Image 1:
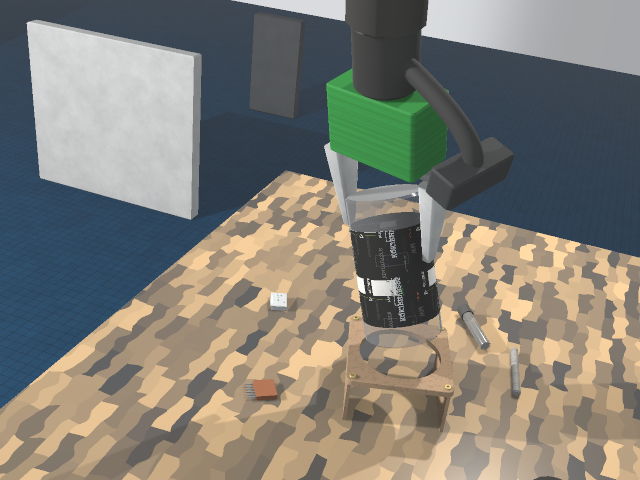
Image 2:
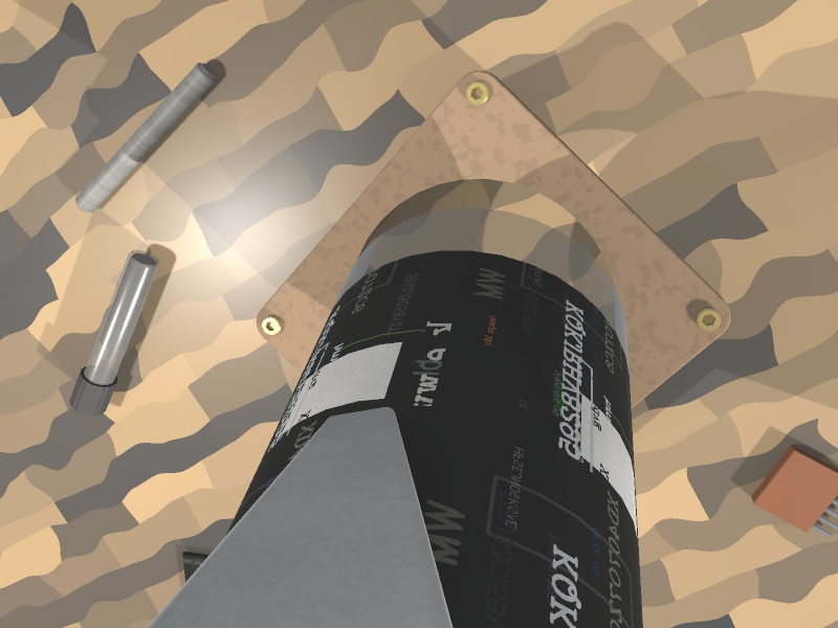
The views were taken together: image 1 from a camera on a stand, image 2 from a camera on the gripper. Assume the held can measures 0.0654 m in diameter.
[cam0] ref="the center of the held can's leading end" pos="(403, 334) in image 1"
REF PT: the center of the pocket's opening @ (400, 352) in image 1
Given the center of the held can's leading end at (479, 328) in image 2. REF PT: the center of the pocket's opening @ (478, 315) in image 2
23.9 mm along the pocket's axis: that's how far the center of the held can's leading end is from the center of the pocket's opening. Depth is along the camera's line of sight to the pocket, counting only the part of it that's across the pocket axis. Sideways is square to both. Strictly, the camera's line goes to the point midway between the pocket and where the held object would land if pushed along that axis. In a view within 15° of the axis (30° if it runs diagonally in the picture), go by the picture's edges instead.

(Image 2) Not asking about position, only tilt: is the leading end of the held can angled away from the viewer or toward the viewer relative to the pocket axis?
toward
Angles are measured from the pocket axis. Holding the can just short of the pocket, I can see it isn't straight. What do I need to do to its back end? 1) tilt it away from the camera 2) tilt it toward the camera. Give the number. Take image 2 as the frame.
2
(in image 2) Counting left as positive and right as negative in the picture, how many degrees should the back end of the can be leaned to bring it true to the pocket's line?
10.5°
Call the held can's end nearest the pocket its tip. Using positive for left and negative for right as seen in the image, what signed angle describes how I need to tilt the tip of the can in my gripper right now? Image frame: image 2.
-10.5°
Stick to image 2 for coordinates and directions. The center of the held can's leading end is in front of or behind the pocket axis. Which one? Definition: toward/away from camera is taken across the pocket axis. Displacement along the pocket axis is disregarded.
in front
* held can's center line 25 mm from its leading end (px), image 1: (400, 306)
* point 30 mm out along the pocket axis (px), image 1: (405, 324)
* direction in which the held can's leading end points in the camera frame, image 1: [0.15, 0.96, 0.23]
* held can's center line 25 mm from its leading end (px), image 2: (465, 402)
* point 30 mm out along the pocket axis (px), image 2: (457, 351)
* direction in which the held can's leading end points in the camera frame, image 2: [0.19, -0.59, 0.78]
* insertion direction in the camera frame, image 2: [0.23, -0.27, 0.93]
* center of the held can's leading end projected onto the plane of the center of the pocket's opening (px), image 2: (493, 302)
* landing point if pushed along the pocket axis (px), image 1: (399, 356)
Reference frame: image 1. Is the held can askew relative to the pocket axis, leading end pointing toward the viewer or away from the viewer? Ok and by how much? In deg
12.4° toward
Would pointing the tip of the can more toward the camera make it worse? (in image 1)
Yes
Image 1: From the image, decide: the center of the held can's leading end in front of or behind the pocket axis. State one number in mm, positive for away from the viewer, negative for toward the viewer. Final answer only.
-5.6
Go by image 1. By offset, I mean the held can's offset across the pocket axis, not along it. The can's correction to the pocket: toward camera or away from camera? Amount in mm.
Away from camera, 5.6 mm.
